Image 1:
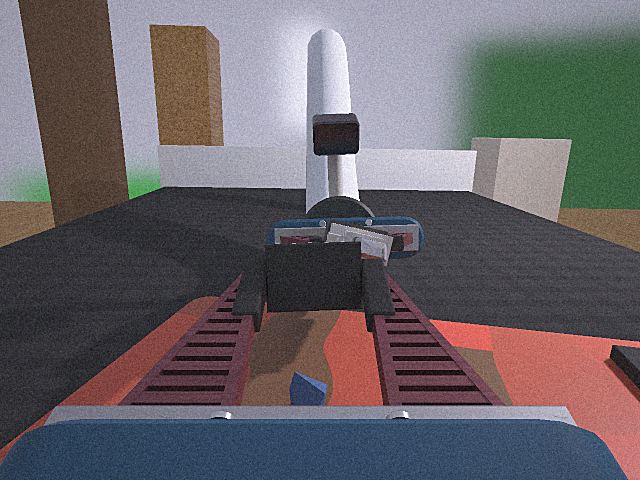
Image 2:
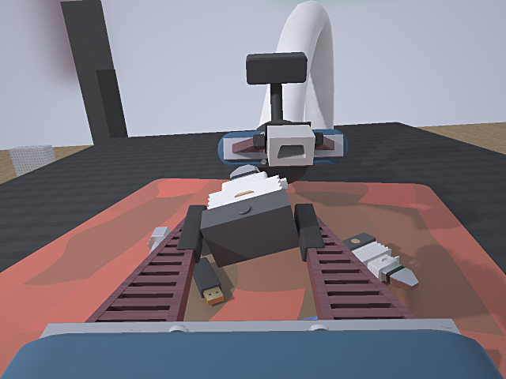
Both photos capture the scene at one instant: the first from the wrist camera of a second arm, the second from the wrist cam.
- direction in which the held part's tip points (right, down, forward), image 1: [0.10, 0.08, -0.99]
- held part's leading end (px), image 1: x=375, y=251
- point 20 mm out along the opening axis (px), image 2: x=296, y=166
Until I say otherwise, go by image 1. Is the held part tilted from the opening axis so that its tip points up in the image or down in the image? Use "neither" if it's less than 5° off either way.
neither
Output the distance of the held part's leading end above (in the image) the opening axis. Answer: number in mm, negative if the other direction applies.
3.7
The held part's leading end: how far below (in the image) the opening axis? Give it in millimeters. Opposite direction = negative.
-3.7
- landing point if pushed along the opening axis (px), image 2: x=244, y=148
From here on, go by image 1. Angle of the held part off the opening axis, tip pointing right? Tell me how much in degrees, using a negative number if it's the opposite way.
3
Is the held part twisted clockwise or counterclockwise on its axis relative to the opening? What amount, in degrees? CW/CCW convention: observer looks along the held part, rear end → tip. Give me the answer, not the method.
counterclockwise, 15°
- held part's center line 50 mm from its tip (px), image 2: x=250, y=221
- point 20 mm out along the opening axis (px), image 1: x=310, y=261
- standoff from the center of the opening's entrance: 26.8 mm
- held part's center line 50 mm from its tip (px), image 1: x=355, y=242
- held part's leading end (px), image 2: x=244, y=168
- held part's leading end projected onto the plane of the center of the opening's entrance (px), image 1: x=387, y=257
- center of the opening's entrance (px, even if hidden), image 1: x=311, y=267
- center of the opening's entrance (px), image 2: x=291, y=151
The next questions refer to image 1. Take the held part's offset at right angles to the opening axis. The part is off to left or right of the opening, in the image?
Right
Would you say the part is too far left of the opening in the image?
No
